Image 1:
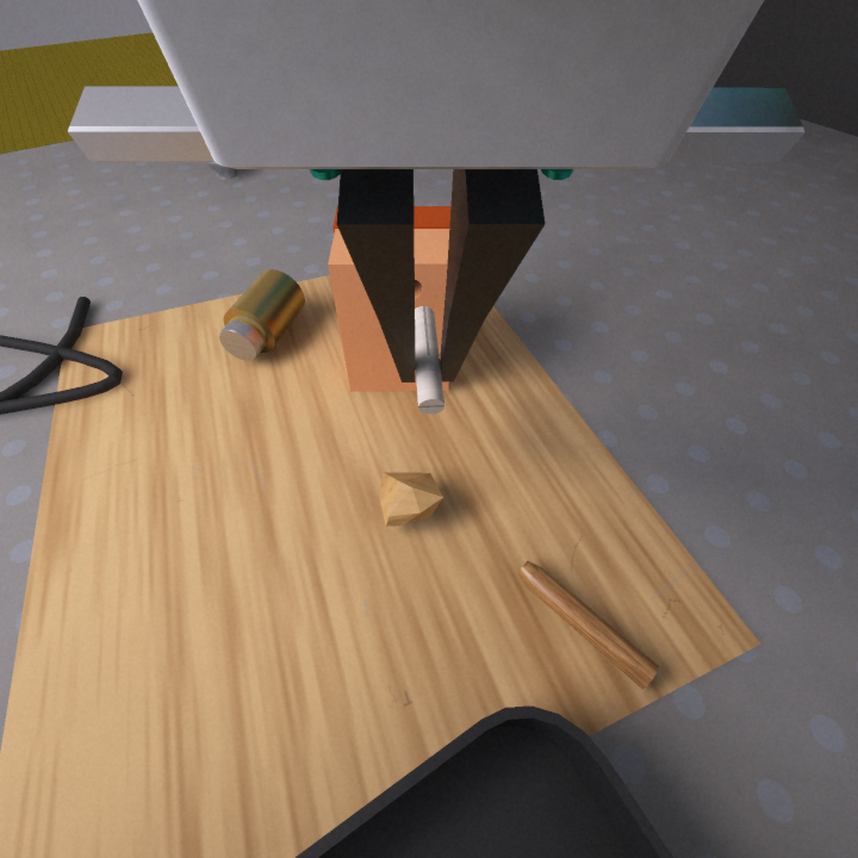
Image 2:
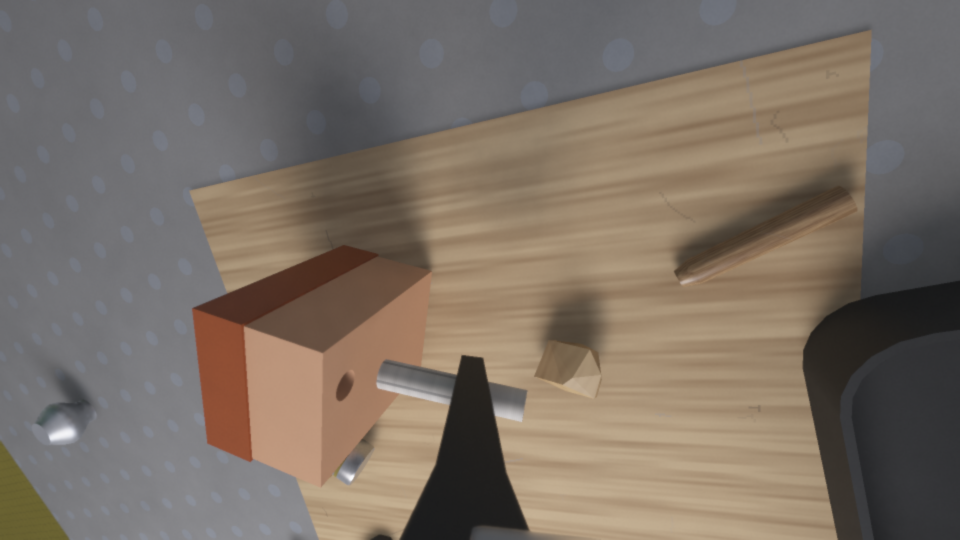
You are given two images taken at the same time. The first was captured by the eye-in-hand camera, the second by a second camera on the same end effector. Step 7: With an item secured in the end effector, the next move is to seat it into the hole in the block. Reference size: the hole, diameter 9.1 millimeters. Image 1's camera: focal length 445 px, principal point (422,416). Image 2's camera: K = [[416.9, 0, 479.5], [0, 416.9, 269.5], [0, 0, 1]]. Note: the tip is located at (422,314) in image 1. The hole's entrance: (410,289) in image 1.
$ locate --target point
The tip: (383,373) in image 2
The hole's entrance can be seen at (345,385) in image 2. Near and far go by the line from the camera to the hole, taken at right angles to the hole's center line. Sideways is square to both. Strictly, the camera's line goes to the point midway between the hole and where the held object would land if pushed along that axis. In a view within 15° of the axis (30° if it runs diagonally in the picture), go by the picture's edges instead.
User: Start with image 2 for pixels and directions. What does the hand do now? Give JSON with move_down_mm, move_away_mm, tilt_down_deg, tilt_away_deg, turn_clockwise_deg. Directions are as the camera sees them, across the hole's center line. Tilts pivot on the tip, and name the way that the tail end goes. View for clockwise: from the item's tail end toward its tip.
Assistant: {"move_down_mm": 6.5, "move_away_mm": -0.5, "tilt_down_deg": 6, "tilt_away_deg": -2, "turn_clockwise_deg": 0}
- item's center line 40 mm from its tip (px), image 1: (431,403)
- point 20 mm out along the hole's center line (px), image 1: (410,324)
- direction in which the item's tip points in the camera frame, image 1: [-0.07, -0.83, 0.55]
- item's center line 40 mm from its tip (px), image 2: (519,404)
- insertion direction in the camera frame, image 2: [-0.94, -0.24, 0.23]
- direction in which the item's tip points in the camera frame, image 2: [-0.97, -0.17, 0.17]
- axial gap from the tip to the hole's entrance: 9.2 mm
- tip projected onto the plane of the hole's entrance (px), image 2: (355,364)
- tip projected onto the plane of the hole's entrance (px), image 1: (422,299)
